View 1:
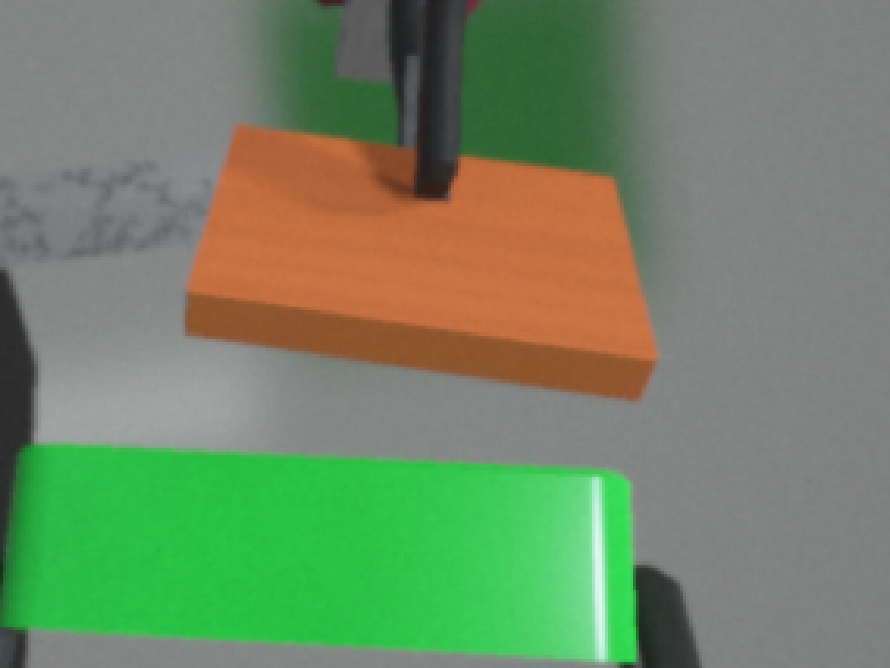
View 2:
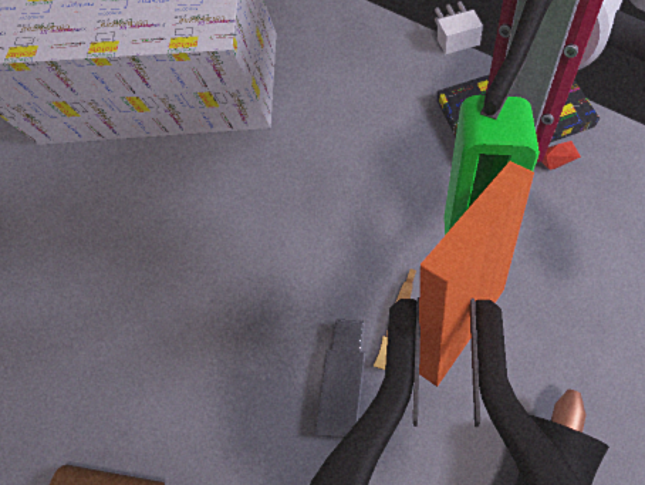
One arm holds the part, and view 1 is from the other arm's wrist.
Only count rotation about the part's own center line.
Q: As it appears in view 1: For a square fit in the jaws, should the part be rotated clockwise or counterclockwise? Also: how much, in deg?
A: clockwise, 2°
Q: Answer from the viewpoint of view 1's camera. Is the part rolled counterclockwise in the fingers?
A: yes
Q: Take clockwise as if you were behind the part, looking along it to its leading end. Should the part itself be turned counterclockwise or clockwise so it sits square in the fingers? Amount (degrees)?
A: counterclockwise, 2°
